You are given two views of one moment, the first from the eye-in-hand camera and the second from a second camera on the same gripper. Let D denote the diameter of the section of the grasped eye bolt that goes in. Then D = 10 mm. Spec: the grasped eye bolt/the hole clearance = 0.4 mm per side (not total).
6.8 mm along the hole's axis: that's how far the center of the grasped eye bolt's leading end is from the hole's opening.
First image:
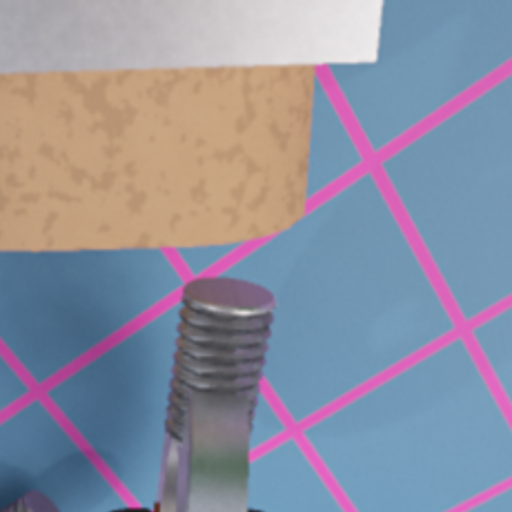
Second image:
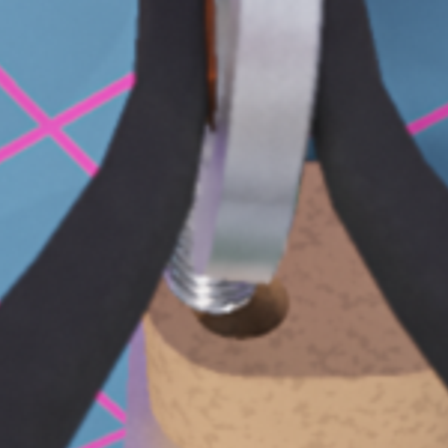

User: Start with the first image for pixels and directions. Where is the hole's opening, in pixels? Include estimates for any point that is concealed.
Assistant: (197, 215)
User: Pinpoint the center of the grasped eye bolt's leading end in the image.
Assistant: (230, 291)
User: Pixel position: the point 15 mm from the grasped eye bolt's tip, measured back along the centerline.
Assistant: (208, 423)
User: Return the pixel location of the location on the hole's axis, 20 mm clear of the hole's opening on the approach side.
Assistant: (196, 397)
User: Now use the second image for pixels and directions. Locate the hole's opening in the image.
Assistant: (240, 301)
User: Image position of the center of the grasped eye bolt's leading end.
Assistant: (210, 278)
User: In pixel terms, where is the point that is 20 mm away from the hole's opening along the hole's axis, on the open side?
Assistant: (239, 162)
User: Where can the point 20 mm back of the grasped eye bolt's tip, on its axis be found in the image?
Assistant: (234, 131)
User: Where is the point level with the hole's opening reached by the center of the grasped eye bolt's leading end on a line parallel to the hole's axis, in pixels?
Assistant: (211, 323)
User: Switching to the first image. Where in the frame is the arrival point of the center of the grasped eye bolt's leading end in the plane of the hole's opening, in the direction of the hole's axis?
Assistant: (231, 223)
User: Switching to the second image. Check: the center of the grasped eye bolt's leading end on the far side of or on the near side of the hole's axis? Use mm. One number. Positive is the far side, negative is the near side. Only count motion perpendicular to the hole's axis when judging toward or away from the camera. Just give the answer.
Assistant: -3.1
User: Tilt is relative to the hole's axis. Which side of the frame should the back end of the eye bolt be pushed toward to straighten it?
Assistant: Left
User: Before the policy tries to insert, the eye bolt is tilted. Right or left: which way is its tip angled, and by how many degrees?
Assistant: Left, 7 degrees
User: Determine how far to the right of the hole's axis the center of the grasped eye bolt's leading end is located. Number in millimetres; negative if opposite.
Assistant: -3.2
